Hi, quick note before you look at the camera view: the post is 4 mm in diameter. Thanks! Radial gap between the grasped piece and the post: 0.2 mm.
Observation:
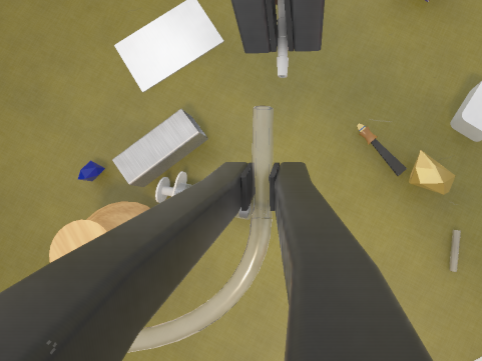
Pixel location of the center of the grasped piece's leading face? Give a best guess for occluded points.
[263, 107]
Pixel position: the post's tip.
[282, 76]
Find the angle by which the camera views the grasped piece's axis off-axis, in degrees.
76
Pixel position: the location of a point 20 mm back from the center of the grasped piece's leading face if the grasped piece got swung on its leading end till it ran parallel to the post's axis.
[262, 166]
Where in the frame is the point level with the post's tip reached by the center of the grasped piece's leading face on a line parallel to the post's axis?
[263, 76]
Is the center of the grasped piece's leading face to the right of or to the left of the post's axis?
Left
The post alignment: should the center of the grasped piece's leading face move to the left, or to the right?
Right
